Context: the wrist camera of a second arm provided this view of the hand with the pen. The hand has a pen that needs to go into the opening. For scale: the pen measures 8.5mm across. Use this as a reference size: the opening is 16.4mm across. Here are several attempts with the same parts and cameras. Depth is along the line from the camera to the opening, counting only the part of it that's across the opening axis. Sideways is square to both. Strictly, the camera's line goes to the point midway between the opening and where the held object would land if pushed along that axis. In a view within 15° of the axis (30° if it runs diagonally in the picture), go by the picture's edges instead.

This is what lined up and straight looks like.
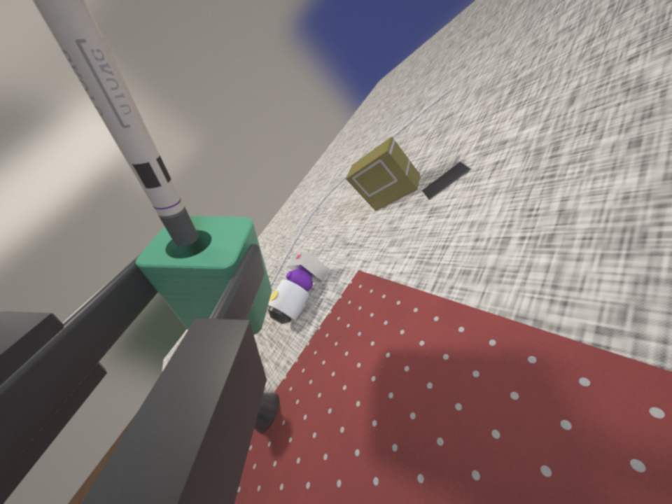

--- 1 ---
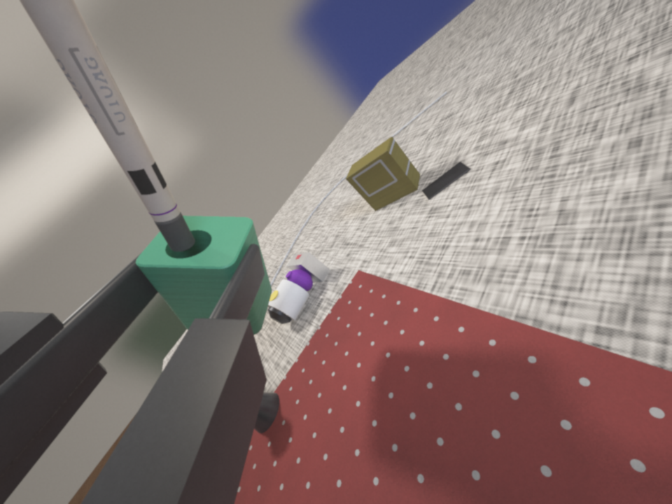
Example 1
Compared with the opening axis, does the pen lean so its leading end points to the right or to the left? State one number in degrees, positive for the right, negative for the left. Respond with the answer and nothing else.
0
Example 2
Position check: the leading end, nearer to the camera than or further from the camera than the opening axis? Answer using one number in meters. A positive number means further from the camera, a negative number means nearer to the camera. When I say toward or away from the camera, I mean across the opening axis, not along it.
-0.0004

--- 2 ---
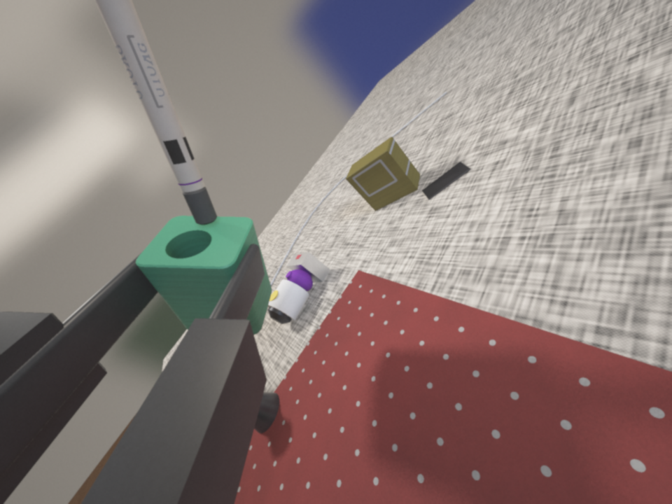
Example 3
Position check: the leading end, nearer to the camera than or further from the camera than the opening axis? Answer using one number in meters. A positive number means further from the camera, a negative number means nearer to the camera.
0.0087

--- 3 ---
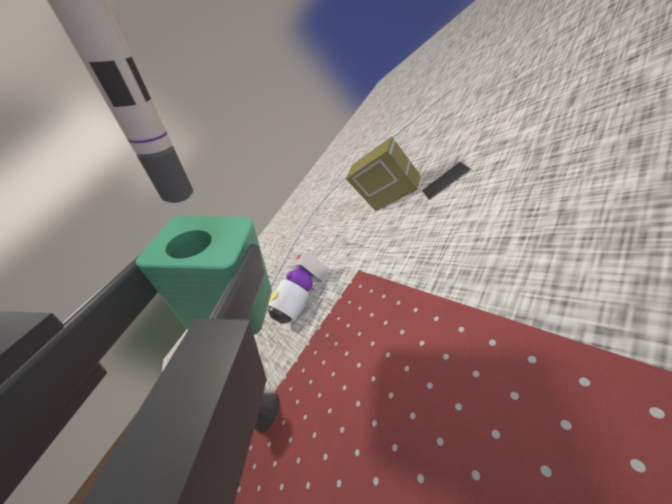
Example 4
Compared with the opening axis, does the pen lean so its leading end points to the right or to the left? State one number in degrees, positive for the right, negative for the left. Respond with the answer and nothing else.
1
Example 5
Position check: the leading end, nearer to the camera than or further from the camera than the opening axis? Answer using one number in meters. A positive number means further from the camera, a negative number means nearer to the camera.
-0.0135

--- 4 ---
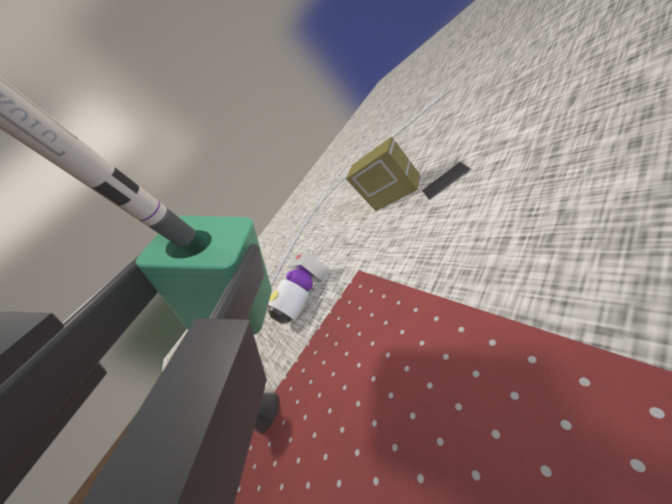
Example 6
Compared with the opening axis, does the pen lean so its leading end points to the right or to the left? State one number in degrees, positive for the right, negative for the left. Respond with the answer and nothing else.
22
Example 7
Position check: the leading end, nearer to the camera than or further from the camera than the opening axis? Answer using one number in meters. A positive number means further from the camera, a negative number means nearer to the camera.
0.0015

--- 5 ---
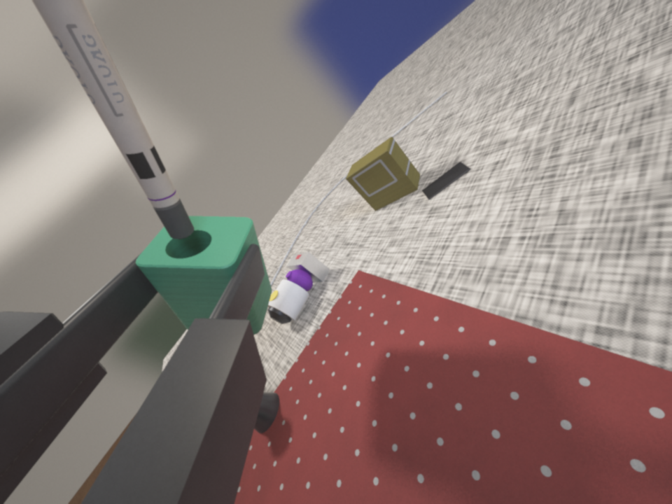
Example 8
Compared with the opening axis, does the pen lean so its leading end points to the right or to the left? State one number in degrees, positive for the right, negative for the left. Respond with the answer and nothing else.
0
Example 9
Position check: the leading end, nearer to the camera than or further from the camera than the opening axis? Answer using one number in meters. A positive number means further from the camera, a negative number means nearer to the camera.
0.0019
